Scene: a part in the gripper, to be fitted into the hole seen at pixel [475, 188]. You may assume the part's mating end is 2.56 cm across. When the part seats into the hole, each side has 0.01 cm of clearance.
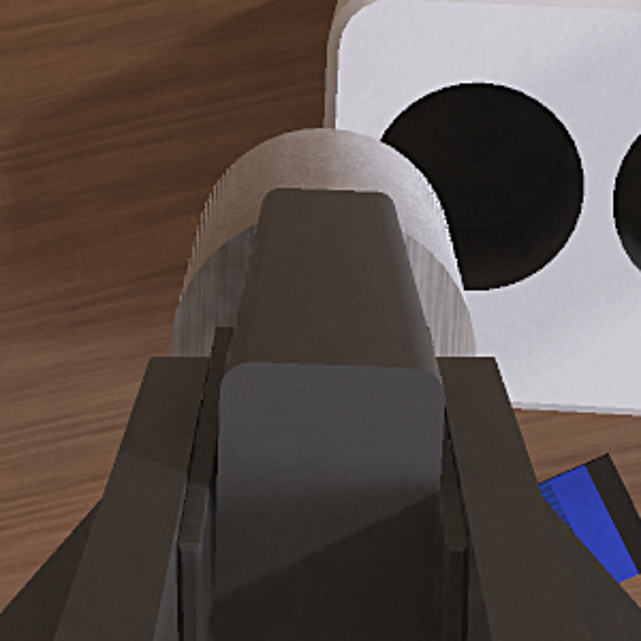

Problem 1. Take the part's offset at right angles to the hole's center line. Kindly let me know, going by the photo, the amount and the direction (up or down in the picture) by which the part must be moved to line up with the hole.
Down, 1.9 mm

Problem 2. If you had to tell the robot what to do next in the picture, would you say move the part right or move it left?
I'd say move it right.

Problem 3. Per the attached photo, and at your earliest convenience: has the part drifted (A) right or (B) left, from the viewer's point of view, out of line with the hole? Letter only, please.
B

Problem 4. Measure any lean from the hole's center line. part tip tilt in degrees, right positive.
-3
